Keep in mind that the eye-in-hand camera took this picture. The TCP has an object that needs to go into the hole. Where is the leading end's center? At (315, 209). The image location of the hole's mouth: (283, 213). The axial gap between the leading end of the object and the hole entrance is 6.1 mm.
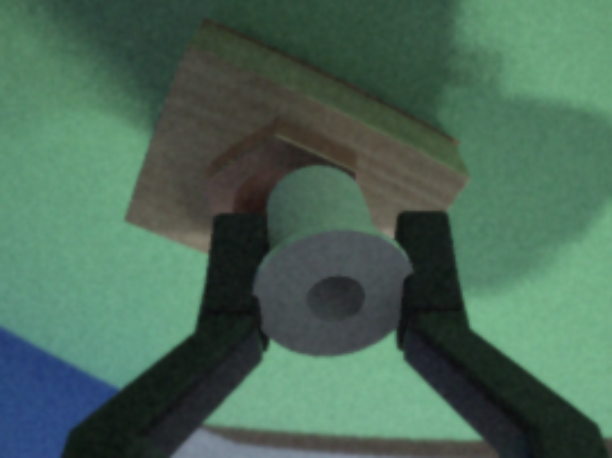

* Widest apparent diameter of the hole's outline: 103 px
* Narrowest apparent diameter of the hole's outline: 87 px
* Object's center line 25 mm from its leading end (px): (332, 288)
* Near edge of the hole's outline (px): (286, 167)
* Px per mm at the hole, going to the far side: 4.0
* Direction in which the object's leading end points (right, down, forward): [-0.15, -0.62, 0.77]
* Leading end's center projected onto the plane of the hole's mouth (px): (316, 194)

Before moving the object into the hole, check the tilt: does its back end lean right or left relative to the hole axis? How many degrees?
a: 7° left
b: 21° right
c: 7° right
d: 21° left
c

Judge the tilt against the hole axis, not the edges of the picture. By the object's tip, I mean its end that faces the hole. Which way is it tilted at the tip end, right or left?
left

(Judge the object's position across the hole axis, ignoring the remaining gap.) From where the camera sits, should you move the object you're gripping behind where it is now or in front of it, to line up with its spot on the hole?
Behind

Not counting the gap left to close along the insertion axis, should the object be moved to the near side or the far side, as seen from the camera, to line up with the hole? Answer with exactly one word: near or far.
far
